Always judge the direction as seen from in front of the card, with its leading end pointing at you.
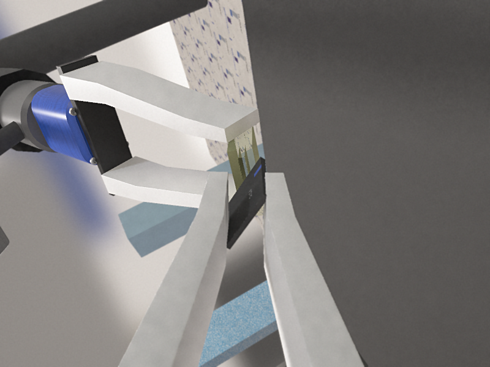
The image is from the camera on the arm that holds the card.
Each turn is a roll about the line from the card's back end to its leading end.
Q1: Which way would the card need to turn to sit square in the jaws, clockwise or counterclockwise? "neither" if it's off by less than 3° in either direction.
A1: clockwise

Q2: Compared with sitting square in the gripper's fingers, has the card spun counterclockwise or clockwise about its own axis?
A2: counterclockwise
